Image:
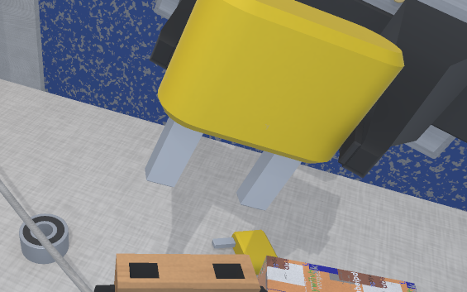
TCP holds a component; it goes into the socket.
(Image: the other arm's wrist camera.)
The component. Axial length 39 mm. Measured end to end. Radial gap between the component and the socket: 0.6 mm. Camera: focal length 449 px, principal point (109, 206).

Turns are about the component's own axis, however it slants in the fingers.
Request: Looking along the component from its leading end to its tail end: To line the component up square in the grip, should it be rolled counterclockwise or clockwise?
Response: counterclockwise
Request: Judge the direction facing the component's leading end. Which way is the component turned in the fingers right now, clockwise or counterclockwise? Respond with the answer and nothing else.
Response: clockwise
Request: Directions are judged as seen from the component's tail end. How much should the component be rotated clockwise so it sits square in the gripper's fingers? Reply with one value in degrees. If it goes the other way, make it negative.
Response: 31
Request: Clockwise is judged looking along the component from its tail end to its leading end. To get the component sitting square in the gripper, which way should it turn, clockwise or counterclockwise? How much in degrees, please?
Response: 31° clockwise
